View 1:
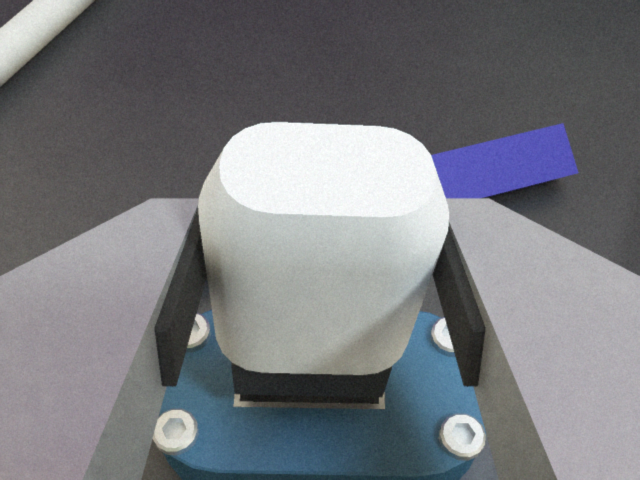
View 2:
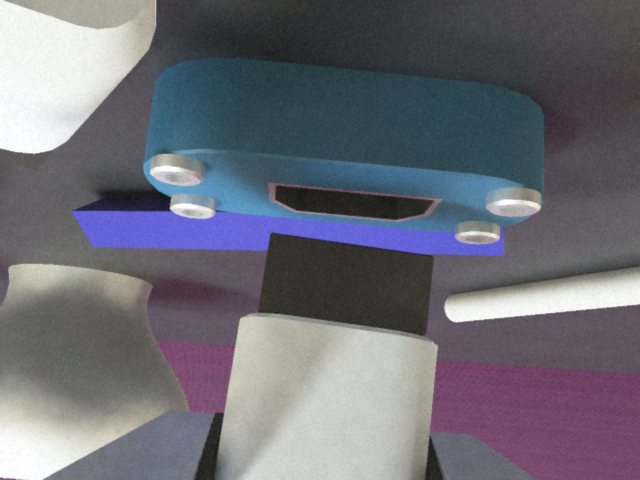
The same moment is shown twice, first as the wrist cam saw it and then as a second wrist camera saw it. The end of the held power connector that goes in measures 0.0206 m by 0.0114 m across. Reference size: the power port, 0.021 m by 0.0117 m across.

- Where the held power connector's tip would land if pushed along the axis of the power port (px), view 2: (352, 199)
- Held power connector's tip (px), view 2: (348, 253)
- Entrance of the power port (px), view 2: (350, 204)
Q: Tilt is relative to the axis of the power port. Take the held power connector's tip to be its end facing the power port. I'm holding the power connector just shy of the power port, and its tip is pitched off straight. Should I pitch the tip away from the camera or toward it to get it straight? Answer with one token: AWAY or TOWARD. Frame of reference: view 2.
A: TOWARD
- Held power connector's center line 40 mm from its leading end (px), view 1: (326, 184)
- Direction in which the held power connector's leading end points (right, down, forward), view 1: [-0.06, 0.57, 0.82]
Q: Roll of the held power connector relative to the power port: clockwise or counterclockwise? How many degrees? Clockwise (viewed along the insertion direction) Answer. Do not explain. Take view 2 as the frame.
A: Counterclockwise, 1°
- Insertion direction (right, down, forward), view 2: [0.08, -0.97, 0.22]
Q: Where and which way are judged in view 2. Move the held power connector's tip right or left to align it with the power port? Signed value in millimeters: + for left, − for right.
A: 0
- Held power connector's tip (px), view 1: (309, 359)
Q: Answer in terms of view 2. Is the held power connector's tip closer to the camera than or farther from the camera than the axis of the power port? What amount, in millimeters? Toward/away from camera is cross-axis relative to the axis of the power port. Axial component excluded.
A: Closer, 2 mm
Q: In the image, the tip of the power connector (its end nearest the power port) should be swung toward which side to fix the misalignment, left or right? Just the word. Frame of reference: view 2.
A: left
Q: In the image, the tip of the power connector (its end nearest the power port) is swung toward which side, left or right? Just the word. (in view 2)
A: right
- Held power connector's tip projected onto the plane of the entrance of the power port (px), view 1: (309, 381)
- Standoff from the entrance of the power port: 7 mm
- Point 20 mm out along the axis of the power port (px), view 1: (308, 300)
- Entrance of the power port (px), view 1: (310, 367)
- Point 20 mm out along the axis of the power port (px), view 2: (339, 349)
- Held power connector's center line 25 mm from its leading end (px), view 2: (323, 448)
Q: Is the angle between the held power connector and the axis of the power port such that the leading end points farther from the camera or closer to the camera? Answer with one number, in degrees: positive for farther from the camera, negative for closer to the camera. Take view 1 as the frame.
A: 2
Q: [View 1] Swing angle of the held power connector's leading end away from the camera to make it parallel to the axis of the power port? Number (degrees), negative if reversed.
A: -2
